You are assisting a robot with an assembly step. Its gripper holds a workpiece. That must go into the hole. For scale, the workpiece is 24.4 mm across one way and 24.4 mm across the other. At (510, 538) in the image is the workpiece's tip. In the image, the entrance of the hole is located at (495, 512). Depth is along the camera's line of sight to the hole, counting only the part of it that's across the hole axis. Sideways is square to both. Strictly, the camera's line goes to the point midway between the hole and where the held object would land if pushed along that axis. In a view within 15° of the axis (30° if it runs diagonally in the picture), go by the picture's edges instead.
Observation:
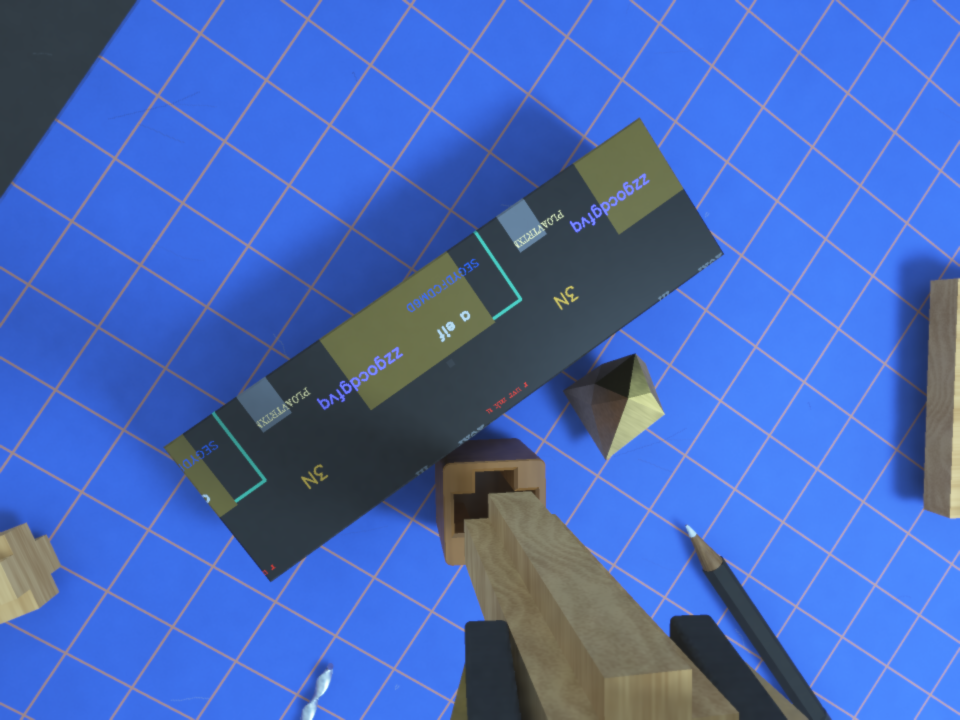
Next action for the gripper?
It's lined up and straight, so guide it straight in.

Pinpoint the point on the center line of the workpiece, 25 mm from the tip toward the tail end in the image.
(532, 575)

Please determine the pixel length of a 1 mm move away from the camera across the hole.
3.2

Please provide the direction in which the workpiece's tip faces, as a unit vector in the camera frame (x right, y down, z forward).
[-0.15, -0.06, 0.99]

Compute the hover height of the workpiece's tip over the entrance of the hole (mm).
22.7

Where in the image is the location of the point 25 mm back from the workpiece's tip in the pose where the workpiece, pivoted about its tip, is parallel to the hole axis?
(531, 576)

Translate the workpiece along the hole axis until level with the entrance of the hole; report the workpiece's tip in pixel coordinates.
(495, 512)
